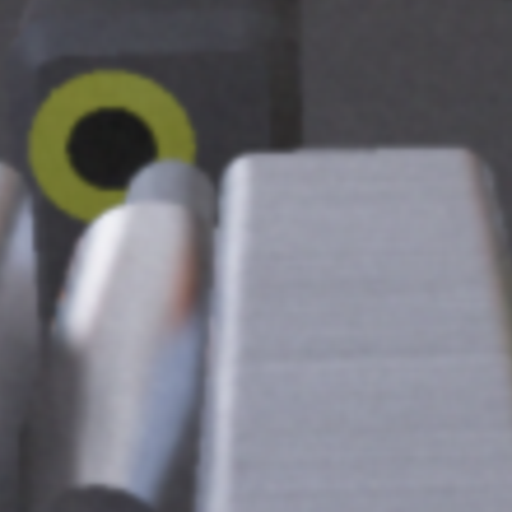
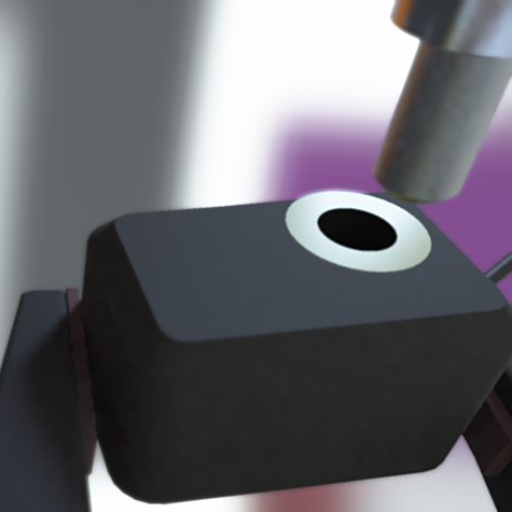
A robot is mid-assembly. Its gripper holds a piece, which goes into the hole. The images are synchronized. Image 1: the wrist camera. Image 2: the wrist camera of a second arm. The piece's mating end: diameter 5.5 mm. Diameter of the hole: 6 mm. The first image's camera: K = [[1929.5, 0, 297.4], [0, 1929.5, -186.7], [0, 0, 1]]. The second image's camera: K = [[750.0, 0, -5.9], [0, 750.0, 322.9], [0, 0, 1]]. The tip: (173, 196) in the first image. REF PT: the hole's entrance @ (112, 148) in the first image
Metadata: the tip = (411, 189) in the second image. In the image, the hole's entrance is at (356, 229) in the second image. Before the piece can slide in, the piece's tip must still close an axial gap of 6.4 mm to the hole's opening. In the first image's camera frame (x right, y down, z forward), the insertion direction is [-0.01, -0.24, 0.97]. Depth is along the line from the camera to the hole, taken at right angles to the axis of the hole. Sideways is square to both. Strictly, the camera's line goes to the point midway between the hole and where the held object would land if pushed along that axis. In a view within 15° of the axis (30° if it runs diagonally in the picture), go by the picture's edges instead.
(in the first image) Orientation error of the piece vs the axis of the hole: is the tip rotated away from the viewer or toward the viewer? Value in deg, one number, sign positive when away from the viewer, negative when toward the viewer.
-0.5

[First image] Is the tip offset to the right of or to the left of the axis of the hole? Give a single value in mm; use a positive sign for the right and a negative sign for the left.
4.3

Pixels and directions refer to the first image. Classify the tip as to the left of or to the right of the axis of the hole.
Right
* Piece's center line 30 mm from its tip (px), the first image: (114, 475)
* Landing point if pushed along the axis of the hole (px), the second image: (379, 263)
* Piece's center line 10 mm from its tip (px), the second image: (470, 43)
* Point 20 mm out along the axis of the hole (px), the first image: (79, 297)
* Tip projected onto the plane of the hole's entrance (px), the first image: (179, 153)
